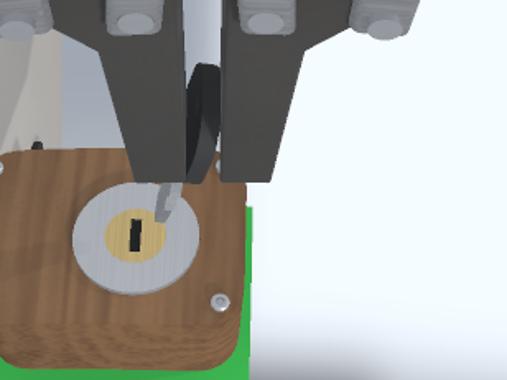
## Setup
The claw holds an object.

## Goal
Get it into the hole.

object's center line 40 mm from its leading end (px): (199, 121)

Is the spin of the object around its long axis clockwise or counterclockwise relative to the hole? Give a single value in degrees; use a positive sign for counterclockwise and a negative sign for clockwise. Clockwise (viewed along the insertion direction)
1.9

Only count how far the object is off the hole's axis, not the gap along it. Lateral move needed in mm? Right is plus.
-6.1 mm

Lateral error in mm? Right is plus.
6.1 mm
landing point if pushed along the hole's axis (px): (162, 236)

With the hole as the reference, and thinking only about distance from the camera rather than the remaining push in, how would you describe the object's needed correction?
Further from the camera

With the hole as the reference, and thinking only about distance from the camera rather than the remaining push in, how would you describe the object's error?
Closer to the camera than the target
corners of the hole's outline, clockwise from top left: (131, 219), (142, 219), (139, 251), (128, 251)

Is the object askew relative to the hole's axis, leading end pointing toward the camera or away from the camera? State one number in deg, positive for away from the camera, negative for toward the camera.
2.4

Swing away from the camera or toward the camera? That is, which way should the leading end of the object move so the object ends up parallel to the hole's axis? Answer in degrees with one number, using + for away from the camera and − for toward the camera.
-2.4

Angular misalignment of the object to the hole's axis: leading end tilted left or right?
left

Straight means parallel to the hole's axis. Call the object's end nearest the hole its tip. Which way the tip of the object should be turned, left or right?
It should be turned to the right.
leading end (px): (159, 217)
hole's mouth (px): (135, 235)
